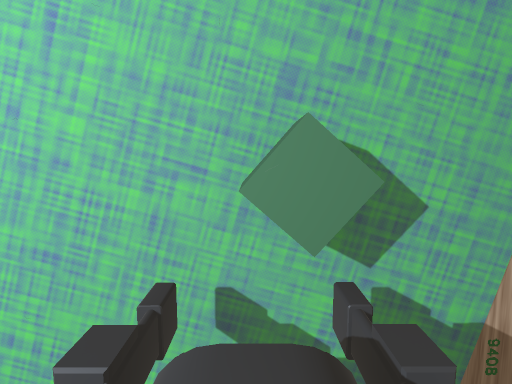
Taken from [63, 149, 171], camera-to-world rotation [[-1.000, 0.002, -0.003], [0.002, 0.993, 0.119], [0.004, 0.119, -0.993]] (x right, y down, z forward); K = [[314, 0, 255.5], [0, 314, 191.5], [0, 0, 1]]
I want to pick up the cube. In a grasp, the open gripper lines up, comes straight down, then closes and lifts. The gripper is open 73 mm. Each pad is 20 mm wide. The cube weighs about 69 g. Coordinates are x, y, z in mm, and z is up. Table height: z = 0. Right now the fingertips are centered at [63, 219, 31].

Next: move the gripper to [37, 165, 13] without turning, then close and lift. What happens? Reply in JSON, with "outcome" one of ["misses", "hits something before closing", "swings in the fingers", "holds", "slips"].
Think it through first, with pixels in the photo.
Open fingertips: [233, 186] and [377, 186]
Their height above the table: 13 mm
Way in: clear.
The fingers overlap it by 29 mm from their tips.
Width at the pads: 59 mm
Once gripped, the pads press on it head-on.
Weight: about 69 g
Center of mass: [303, 182], 3 mm horizontally from the middle of where it's gripped
The pads can hold that.
Answer: {"outcome": "holds"}

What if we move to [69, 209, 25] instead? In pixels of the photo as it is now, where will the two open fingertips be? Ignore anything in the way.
[166, 279] and [317, 279]
